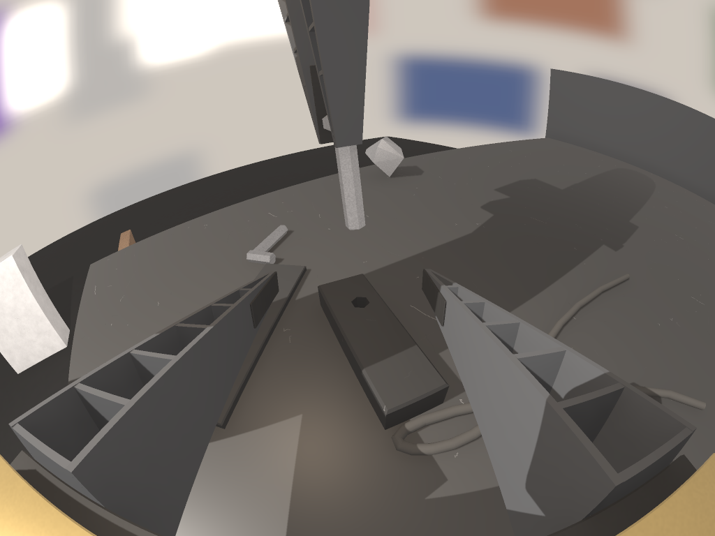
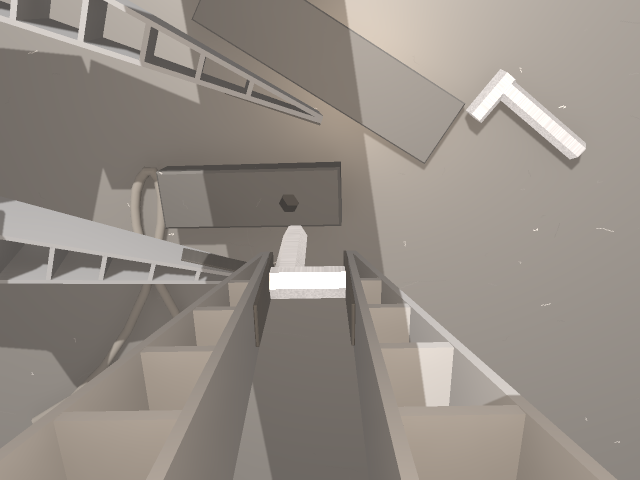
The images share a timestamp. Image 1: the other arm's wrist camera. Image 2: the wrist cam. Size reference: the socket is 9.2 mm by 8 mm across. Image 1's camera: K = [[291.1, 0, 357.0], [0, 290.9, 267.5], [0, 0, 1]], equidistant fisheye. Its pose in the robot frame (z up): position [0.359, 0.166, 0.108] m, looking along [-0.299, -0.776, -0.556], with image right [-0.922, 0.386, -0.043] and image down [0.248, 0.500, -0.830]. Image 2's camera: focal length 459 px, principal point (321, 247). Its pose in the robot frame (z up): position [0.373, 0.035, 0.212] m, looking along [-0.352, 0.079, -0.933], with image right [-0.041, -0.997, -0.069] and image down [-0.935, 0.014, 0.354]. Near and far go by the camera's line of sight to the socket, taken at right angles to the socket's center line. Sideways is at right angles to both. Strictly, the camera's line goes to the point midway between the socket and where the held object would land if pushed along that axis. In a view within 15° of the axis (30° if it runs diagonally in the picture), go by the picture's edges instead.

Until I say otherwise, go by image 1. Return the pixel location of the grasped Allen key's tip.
(355, 226)
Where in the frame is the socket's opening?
(360, 302)
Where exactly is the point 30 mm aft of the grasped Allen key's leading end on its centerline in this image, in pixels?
(347, 159)
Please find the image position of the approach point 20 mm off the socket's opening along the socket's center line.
(358, 268)
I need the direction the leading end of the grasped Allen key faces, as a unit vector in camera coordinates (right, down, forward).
[0.11, 0.85, 0.51]
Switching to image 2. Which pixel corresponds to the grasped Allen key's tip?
(295, 235)
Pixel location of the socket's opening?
(288, 203)
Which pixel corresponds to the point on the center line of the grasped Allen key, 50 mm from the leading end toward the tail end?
(285, 288)
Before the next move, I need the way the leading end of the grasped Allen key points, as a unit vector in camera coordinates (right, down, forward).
[0.00, -0.31, 0.95]
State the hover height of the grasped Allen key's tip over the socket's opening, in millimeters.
37 mm
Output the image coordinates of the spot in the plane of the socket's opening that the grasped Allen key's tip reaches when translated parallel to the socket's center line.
(305, 207)
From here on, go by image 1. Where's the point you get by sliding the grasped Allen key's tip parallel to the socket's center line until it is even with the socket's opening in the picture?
(359, 292)
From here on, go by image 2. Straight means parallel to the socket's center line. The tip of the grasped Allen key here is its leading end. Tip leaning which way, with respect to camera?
Away from the camera.
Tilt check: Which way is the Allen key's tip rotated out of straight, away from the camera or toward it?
The tip is rotated 4° away from the camera.
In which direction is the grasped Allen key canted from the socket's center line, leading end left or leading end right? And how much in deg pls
left, 3°
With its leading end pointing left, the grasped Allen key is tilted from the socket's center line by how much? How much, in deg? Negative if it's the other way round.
3
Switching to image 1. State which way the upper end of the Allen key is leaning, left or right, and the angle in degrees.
Left, 4 degrees
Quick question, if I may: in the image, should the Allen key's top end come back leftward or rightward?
It should come back 4° rightward.
